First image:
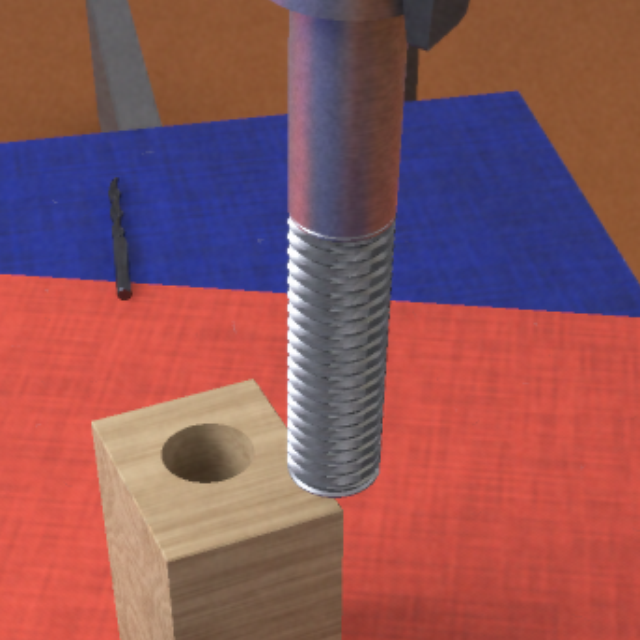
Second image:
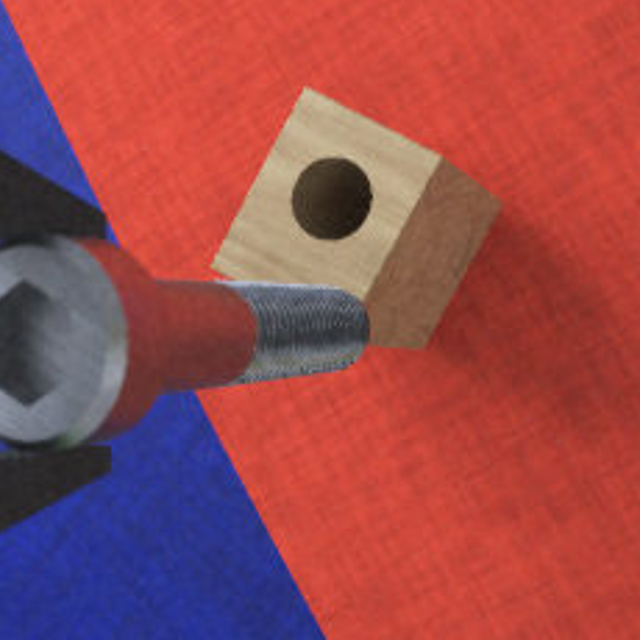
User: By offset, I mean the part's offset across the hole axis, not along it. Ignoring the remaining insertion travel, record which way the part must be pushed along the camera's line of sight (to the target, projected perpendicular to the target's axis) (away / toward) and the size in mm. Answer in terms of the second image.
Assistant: Away, 12.0 mm

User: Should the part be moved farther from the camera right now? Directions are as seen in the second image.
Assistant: Yes

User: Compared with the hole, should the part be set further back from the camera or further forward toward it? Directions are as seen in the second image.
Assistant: Further back

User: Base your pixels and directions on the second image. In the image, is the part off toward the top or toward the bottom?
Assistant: Bottom

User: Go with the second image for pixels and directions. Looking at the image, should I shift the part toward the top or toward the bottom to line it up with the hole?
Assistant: Shift it toward the top of the image.

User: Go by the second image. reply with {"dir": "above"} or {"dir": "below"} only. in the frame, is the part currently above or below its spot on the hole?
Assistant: {"dir": "below"}

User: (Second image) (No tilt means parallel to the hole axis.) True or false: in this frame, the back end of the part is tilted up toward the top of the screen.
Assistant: False

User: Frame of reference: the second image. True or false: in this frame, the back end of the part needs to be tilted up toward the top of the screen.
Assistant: True
